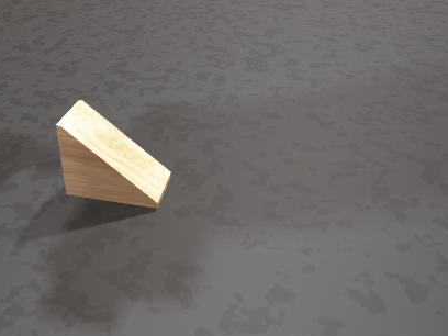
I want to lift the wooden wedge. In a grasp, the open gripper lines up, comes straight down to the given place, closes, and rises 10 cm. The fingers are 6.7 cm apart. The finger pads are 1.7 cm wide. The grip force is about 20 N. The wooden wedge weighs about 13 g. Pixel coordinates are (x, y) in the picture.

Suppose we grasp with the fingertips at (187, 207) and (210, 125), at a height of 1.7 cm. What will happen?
The fingers miss it, and close on air.
